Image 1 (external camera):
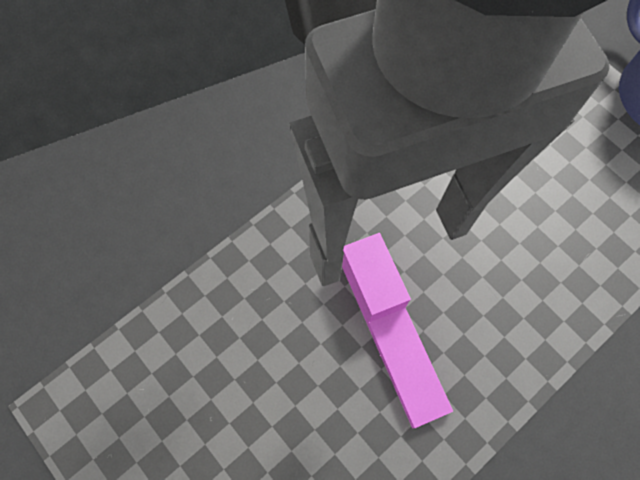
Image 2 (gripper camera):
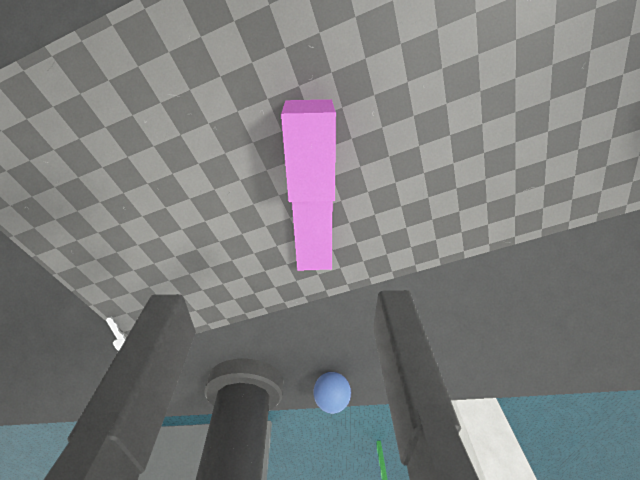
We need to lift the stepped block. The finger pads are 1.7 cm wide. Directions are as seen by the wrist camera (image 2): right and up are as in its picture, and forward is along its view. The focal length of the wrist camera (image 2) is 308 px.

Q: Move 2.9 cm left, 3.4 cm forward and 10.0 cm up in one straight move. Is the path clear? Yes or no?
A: Yes

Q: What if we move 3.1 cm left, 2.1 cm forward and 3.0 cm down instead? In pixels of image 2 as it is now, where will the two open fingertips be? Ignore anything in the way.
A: (136, 375) and (290, 372)

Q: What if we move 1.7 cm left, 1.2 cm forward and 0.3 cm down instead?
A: (159, 315) and (325, 312)

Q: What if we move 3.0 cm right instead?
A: (281, 314) and (464, 310)

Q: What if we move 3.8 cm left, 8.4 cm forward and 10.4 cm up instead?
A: (186, 109) and (288, 109)
